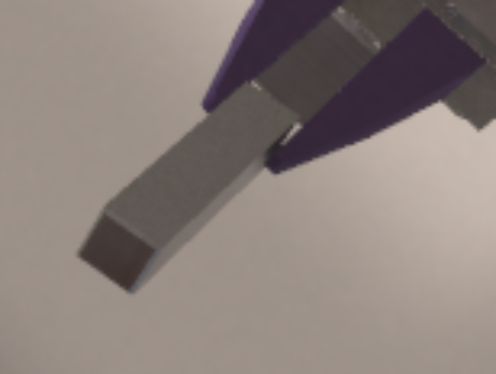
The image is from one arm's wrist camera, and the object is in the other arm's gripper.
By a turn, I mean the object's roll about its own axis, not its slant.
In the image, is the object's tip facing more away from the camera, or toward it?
toward
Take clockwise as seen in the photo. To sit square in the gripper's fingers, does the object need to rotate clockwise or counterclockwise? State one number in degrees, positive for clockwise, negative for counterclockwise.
11.0
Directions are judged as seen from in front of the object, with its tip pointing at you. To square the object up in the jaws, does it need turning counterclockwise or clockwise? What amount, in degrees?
11.0° clockwise
